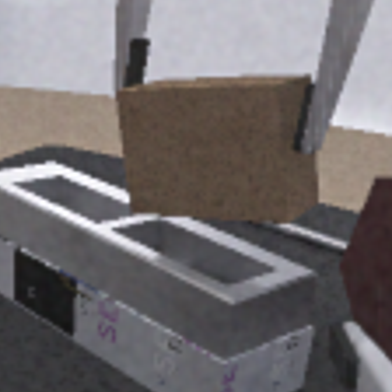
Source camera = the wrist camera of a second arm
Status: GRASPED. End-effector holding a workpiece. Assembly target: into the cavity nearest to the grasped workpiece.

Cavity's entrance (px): (190, 248)
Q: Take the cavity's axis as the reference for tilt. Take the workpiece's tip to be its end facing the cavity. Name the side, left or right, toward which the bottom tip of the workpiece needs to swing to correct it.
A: left
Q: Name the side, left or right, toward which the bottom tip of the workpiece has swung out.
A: right
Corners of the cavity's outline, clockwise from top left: (107, 229), (160, 217), (279, 269), (227, 286)
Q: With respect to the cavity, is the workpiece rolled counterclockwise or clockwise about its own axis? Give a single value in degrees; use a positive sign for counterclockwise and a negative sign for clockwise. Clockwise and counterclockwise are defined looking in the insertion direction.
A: +14
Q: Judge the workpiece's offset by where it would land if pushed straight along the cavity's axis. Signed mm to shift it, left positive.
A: 7 mm
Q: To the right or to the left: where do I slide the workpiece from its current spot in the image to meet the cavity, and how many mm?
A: To the left, 7 mm
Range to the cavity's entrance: 21.2 cm
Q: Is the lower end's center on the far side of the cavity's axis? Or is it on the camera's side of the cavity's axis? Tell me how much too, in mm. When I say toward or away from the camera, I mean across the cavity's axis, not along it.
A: Unclear from this view: probably between 7 mm to the camera's side and 5 mm to the far side. I'd look again from closer, or from another side.
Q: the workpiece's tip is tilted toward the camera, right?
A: yes
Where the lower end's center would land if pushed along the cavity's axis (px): (217, 257)
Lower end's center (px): (224, 208)
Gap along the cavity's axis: 14 mm
